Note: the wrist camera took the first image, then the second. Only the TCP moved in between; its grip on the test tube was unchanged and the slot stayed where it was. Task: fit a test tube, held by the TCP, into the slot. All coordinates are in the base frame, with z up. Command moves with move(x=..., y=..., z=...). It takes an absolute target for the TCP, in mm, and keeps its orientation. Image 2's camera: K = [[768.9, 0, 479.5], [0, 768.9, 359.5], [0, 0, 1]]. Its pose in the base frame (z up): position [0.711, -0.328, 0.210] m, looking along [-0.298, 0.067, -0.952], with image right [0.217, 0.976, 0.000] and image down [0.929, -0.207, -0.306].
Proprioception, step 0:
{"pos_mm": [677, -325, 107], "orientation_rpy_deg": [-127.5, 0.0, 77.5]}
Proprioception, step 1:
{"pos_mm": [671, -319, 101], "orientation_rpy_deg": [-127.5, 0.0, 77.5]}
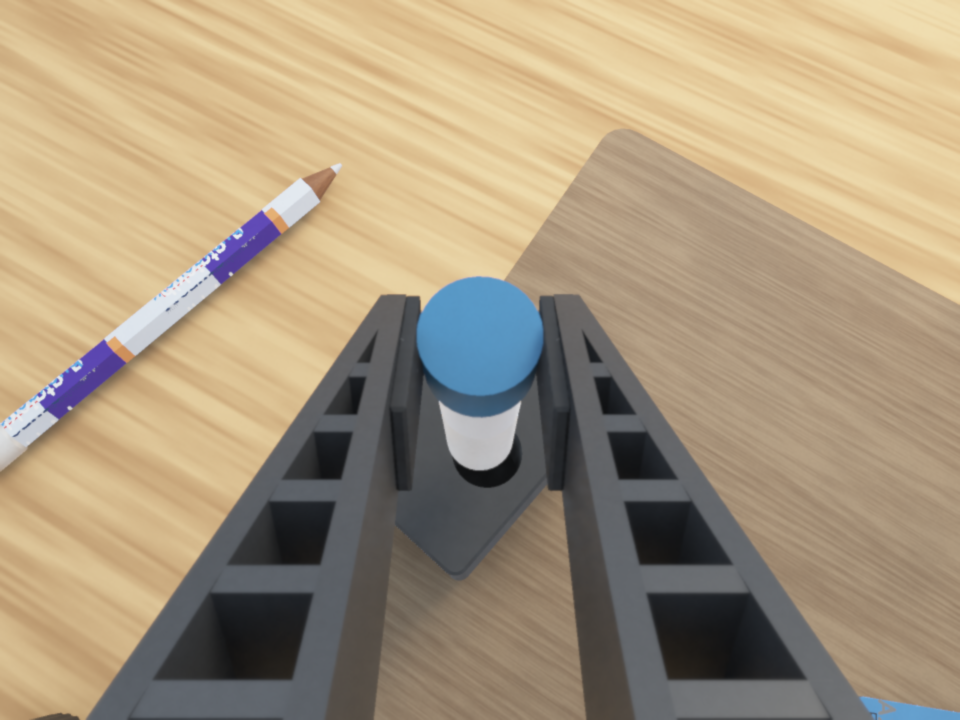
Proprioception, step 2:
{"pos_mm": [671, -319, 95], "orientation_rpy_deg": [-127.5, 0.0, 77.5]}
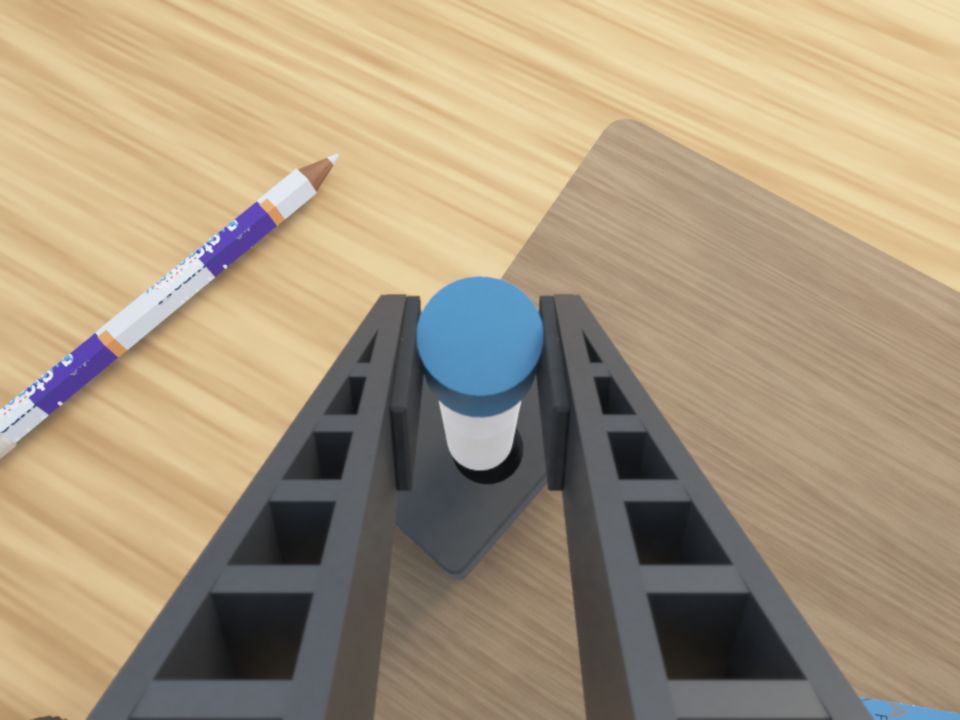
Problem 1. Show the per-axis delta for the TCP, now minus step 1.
[0, 0, -6]
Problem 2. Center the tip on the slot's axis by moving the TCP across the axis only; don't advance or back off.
move(x=672, y=-317, z=95)
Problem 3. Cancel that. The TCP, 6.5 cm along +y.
move(x=671, y=-254, z=95)
